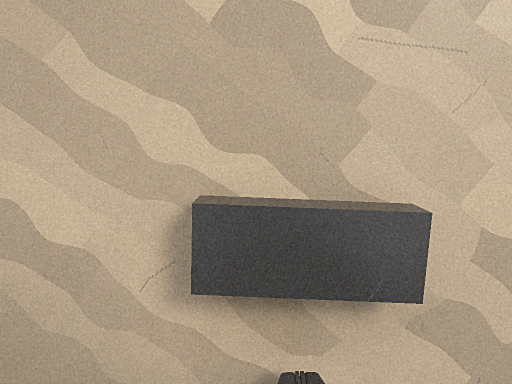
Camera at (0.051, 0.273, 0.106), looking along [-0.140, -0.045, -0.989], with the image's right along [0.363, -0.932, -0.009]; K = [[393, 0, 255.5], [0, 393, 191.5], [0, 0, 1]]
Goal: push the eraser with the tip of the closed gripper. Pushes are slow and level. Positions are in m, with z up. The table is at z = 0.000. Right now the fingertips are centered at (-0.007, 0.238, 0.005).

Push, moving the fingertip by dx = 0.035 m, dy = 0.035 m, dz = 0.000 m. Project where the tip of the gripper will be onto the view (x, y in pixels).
(224, 218)

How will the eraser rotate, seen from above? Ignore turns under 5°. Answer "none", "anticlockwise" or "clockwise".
clockwise

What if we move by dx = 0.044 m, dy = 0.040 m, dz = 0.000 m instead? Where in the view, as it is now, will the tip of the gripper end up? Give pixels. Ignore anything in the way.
(219, 178)
